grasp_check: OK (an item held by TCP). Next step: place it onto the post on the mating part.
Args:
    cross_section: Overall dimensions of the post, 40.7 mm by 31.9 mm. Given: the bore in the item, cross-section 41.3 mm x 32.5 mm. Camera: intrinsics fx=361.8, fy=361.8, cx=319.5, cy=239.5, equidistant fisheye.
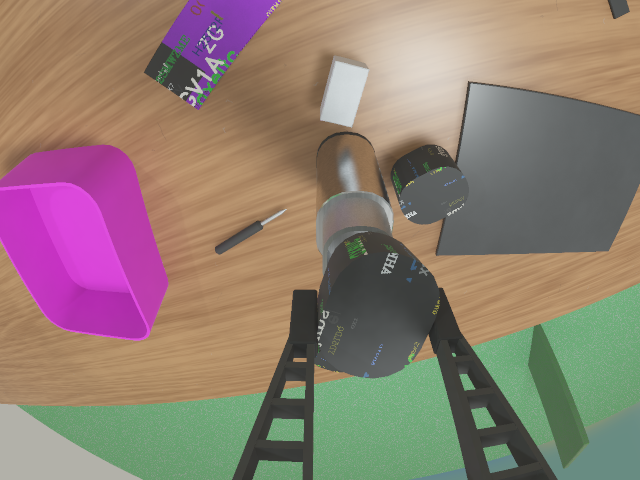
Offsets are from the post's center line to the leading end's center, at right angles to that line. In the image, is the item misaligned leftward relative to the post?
No
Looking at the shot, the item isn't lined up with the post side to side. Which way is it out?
Right
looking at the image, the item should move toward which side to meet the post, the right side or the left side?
the left side
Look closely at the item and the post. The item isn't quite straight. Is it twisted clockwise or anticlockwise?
clockwise
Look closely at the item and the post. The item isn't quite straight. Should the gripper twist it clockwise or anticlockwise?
anticlockwise
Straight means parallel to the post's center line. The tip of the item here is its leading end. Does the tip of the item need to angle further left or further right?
Further right
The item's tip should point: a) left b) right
b
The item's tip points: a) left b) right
a
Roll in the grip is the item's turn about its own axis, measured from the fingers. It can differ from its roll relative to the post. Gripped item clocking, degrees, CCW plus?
-18.7°
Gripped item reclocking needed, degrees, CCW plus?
+18.7°
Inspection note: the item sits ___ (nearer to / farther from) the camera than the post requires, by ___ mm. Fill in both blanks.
Nearer to, 1.3 mm
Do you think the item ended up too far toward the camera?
Yes
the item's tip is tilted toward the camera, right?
no
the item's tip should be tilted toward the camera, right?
yes
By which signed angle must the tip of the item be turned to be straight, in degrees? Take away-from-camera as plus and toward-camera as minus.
-25.7°
